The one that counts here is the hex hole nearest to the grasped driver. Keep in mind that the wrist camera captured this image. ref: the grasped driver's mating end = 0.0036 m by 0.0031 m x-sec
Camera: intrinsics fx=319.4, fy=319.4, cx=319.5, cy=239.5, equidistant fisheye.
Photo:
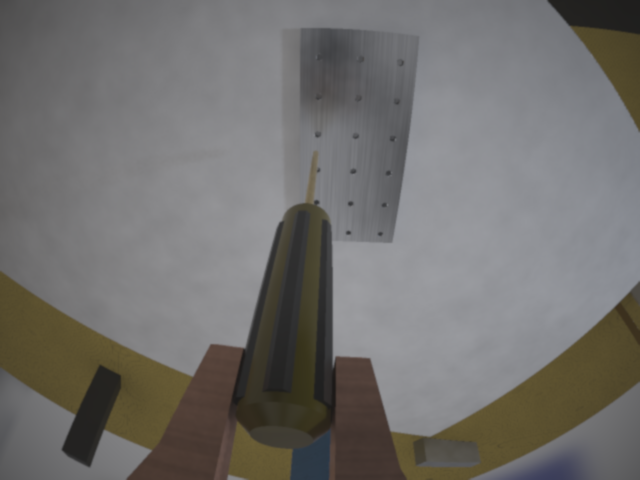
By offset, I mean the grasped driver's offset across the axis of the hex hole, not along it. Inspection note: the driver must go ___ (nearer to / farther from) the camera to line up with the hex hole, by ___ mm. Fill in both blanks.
Nearer to, 4.3 mm
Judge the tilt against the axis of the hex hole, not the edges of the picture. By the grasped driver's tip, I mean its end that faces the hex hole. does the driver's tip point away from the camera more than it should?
yes
